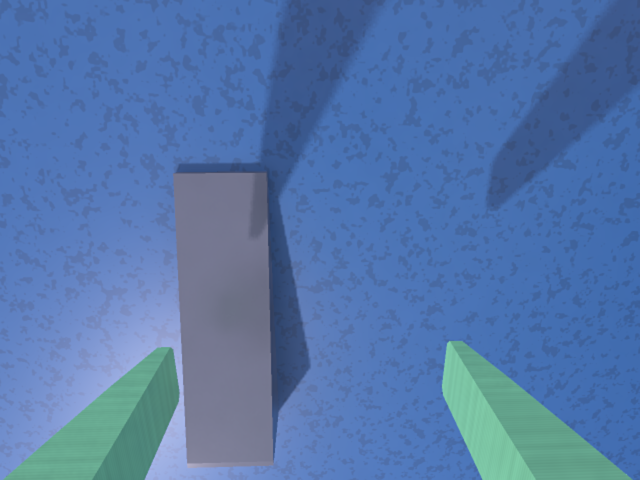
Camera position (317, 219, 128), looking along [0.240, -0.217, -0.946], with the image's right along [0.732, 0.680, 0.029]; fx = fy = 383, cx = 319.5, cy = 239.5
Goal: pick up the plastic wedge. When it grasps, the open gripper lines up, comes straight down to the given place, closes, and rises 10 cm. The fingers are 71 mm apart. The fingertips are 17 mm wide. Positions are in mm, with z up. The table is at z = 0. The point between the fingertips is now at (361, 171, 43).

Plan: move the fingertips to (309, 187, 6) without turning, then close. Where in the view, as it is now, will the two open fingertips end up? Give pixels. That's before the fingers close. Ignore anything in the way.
(106, 170) and (335, 168)

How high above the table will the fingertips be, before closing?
6 mm

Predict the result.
A finger catches its edge, and pushes it aside.

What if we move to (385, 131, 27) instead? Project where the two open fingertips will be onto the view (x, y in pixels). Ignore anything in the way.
(177, 455) and (386, 449)

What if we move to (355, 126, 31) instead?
(85, 427) and (311, 421)

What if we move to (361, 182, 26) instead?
(216, 312) and (452, 307)

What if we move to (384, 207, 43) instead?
(334, 334) and (606, 329)

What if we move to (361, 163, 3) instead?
(197, 316) and (391, 312)
